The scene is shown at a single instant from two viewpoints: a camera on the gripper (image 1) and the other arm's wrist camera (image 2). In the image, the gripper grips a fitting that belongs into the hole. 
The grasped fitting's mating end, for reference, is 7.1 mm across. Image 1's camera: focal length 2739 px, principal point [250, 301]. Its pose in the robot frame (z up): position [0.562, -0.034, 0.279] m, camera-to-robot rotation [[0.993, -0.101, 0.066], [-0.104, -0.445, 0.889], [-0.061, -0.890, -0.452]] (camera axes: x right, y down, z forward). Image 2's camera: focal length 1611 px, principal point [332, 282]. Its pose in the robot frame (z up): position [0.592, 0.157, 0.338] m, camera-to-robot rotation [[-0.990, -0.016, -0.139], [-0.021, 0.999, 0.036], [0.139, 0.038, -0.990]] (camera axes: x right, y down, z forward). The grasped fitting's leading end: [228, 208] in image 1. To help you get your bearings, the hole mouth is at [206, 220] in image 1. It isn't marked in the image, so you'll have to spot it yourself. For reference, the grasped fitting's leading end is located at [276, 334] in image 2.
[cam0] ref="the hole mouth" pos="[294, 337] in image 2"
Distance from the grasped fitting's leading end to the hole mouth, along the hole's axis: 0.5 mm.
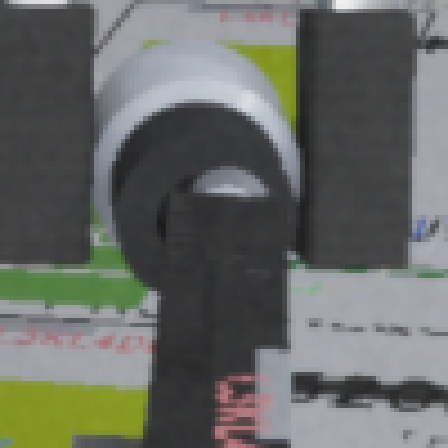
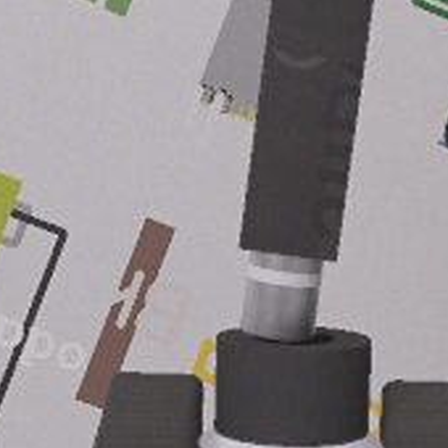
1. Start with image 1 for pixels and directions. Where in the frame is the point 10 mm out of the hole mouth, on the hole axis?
[216, 262]

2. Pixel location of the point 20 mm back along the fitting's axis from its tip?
[224, 293]

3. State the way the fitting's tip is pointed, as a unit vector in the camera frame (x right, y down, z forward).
[0.01, -0.35, 0.94]

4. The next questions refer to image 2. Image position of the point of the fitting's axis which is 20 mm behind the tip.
[305, 125]

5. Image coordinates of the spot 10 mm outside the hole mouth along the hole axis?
[297, 234]

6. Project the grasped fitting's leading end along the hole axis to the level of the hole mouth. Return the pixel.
[276, 339]

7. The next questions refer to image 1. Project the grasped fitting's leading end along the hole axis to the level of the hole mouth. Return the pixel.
[227, 206]

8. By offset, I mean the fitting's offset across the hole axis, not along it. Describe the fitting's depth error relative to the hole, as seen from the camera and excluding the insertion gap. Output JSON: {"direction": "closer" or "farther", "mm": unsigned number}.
{"direction": "closer", "mm": 1}

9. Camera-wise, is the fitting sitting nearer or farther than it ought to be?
nearer

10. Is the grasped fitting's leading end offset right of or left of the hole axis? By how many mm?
2 mm right

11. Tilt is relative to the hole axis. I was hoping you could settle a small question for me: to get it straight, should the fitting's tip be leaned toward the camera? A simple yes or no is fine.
Yes

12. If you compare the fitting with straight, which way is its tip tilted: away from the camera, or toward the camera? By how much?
Away from the camera, 2 degrees

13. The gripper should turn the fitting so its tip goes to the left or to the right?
So the tip goes to the left.

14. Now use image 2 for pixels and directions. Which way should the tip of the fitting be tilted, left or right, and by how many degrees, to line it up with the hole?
Right, 6 degrees

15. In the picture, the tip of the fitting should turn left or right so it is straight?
right

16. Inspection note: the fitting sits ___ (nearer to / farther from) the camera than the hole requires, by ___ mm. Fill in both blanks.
Nearer to, 1 mm

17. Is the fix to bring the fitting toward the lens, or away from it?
Away from the lens, 1 mm.
